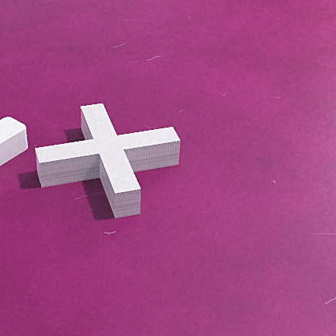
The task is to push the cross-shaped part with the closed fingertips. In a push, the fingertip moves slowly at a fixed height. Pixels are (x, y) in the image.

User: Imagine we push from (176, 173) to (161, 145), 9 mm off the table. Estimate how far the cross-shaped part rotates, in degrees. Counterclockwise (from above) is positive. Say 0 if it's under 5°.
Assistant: 28
